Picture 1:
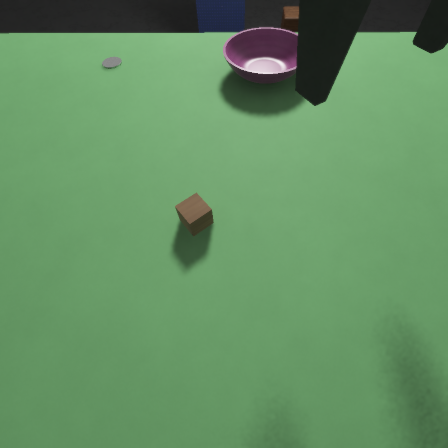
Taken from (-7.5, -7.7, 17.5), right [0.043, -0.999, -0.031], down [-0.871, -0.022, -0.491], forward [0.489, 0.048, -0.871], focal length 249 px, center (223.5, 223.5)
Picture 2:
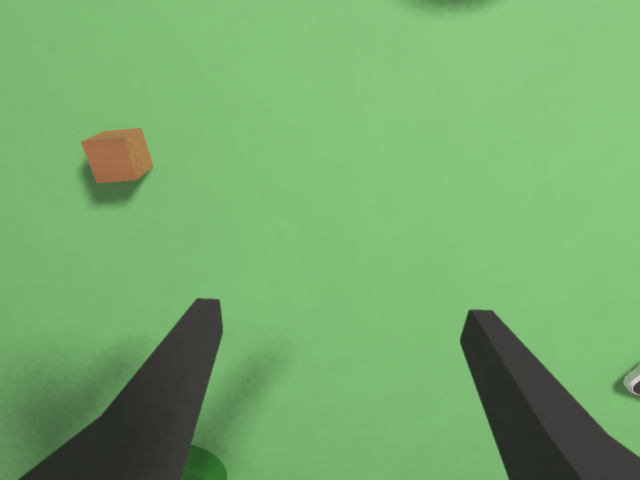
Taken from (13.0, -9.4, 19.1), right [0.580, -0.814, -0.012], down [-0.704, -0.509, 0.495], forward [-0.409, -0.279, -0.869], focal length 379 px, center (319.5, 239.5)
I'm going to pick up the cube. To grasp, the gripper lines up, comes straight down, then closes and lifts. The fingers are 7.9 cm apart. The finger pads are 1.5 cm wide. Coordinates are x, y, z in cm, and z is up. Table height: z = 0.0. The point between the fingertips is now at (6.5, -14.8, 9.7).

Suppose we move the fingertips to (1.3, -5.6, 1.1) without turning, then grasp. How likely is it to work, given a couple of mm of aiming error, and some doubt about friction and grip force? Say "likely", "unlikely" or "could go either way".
could go either way
